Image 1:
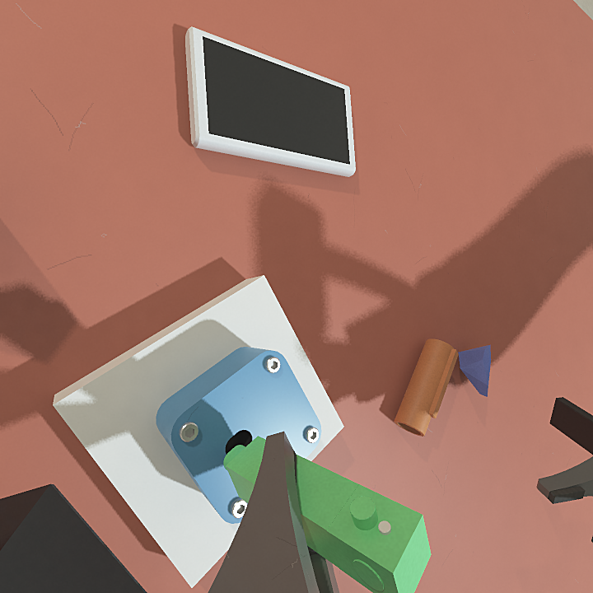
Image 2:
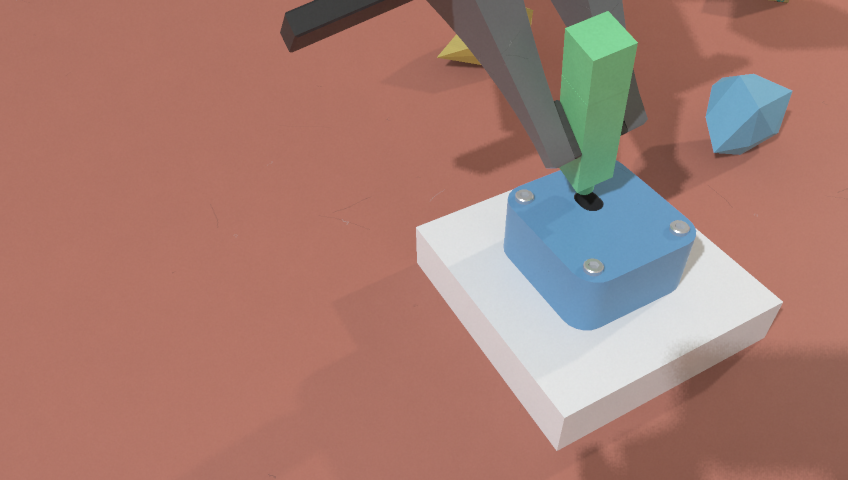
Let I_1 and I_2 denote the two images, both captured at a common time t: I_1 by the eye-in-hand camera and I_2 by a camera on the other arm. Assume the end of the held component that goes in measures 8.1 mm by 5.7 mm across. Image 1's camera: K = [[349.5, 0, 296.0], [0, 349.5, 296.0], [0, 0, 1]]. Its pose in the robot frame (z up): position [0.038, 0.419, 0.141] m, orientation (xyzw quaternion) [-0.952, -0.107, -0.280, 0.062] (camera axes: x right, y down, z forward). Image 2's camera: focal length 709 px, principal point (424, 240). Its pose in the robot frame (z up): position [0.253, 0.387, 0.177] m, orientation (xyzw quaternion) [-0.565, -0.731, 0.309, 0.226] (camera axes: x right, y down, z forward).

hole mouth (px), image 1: (239, 444)
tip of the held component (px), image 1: (234, 457)
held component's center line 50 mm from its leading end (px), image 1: (382, 544)
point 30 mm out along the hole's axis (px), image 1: (290, 480)
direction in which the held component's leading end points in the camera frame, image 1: [-0.72, -0.03, 0.70]
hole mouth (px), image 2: (588, 200)
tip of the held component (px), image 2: (581, 184)
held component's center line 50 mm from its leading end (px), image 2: (598, 57)
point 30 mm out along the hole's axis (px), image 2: (605, 115)
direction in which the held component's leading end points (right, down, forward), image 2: [0.11, 0.53, 0.84]
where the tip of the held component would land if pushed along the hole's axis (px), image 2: (580, 193)
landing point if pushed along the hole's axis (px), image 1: (229, 453)

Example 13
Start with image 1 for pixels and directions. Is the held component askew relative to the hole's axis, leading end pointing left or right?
left

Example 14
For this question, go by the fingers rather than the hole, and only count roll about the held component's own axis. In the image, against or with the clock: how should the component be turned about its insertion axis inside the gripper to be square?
against the clock

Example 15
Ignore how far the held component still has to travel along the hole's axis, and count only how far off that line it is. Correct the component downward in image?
No

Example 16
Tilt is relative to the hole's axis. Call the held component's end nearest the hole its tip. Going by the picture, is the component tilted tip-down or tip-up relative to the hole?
tip-up

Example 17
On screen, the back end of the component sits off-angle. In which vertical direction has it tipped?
Down

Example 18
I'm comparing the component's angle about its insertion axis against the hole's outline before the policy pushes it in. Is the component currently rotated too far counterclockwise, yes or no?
No.

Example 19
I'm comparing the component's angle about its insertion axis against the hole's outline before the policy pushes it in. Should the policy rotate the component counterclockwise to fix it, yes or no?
Yes.

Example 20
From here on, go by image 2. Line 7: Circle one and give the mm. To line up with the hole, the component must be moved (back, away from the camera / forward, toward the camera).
Forward, toward the camera, 3 mm

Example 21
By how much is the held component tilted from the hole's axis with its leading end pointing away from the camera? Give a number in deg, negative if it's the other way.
14

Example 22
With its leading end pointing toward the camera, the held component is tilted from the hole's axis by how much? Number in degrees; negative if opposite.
-14

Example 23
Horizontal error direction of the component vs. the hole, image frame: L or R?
L
